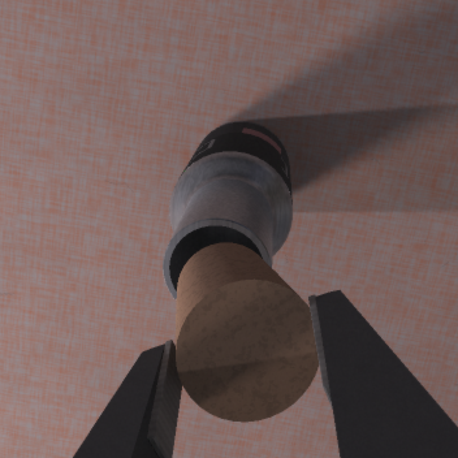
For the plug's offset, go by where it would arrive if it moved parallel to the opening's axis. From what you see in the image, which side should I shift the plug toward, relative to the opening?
The left
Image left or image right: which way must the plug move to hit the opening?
Image left
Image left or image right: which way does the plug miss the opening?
Image right
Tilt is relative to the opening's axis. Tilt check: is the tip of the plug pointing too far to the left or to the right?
left
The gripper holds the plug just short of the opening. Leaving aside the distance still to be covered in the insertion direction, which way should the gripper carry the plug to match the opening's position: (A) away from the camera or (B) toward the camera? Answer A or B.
A
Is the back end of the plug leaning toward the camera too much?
Yes
